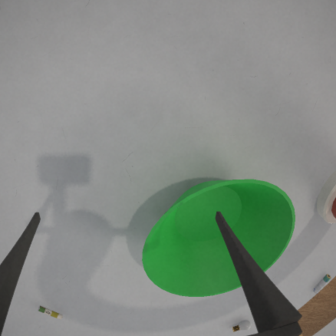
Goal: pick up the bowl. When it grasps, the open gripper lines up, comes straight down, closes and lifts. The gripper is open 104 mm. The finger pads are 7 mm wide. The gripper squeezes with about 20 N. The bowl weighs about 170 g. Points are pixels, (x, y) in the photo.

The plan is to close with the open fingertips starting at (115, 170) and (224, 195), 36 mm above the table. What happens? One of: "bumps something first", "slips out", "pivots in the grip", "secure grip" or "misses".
pivots in the grip
